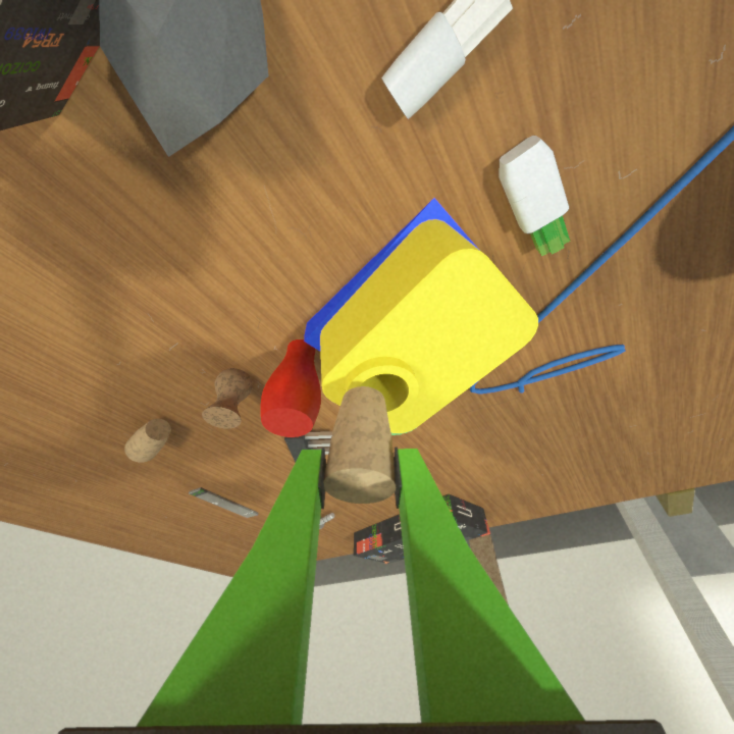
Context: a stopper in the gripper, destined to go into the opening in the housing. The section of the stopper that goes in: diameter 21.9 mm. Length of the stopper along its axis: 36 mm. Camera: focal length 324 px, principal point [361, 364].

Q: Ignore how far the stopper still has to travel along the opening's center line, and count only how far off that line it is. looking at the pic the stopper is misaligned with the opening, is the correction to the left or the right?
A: to the right
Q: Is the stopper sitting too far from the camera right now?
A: No
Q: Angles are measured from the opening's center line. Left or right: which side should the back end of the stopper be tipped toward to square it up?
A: Right
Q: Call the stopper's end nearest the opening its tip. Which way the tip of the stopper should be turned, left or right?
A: It should be turned to the left.
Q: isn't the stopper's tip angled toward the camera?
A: yes
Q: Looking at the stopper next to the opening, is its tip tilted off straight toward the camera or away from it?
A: Its tip is tilted off toward the camera.
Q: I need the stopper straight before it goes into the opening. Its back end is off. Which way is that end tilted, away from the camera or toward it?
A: Away from the camera.
